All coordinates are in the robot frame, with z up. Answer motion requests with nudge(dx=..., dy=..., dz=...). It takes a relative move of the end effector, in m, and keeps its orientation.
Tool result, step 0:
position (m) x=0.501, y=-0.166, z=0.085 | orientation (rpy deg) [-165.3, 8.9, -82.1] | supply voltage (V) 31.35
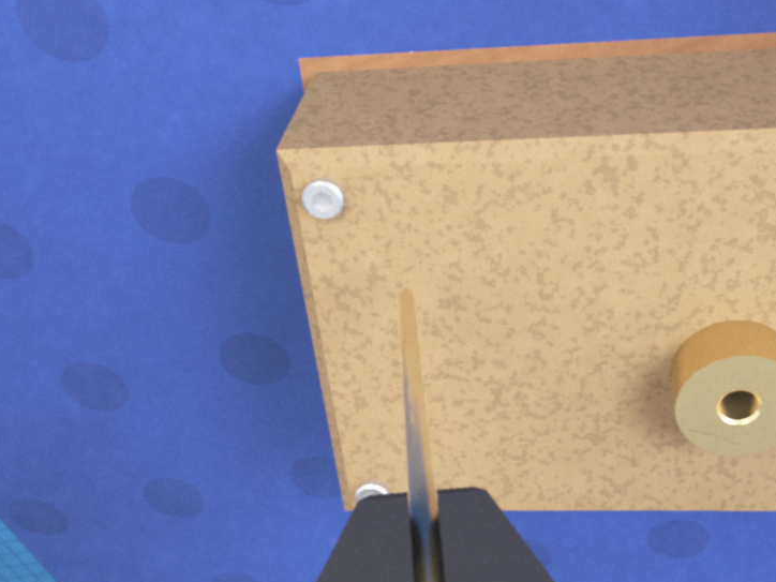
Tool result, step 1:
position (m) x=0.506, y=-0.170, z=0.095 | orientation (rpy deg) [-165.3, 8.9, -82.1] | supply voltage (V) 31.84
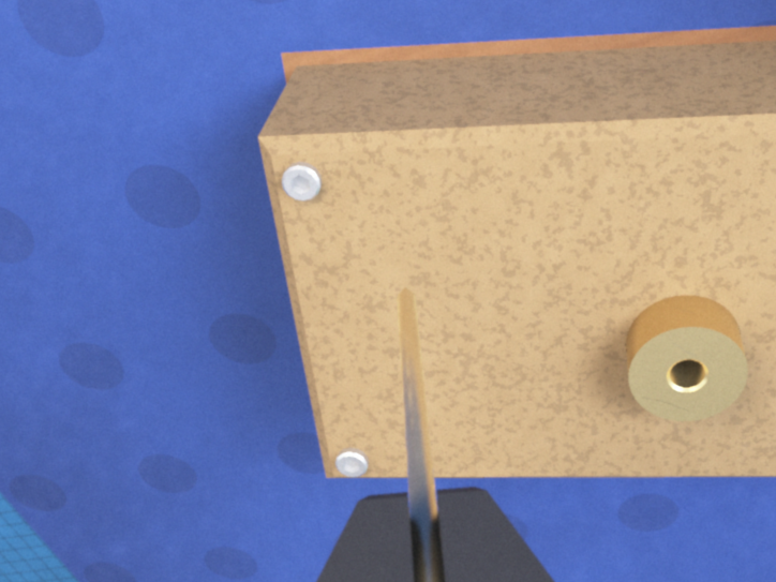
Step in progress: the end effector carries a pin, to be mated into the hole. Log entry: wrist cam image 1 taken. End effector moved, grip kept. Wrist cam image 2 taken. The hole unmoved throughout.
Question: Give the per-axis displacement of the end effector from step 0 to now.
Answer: x=0.005, y=-0.004, z=0.010
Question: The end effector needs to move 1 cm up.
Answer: nudge(dx=0.000, dy=0.000, dz=0.010)
